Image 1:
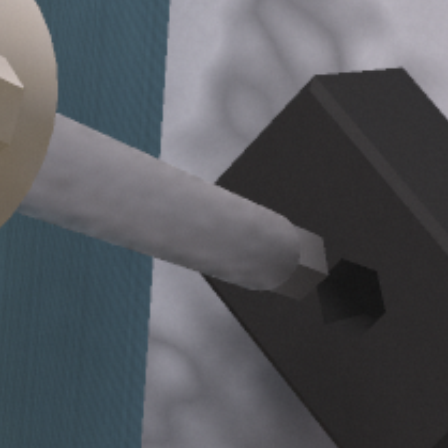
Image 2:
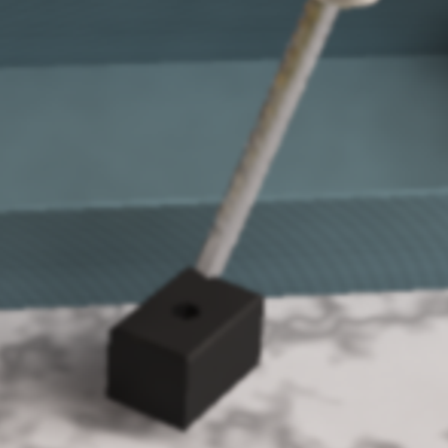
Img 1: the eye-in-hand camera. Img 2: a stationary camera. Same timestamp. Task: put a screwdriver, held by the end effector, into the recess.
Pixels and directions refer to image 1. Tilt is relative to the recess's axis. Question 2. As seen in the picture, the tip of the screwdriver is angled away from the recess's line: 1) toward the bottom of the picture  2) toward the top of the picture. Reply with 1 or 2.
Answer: 1
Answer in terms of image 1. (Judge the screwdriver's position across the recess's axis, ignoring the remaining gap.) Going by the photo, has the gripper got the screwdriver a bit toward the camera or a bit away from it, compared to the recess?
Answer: A bit toward the camera, 1.5 mm.
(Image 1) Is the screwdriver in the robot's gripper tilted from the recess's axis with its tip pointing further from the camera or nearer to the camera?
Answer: Further
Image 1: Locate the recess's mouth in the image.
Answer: [350, 298]
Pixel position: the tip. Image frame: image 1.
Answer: [295, 263]
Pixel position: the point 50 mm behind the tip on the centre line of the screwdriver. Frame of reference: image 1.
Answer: [87, 182]
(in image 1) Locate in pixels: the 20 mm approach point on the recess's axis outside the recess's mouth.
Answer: [234, 330]
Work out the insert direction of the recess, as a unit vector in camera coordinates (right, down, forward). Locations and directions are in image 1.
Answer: [0.41, 0.07, 0.91]
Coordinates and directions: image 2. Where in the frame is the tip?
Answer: [207, 268]
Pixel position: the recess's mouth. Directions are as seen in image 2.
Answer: [186, 311]
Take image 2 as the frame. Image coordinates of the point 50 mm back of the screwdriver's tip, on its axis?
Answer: [284, 92]
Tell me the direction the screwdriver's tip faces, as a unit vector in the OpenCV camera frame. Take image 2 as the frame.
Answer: [-0.30, 0.78, 0.55]
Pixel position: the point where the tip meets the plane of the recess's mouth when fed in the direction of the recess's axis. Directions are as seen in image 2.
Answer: [205, 310]
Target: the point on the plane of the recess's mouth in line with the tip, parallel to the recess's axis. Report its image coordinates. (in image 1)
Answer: [354, 249]
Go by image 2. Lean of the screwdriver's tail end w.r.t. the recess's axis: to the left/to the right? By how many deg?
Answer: Right, 15°
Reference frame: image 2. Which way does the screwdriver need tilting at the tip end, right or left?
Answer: Right
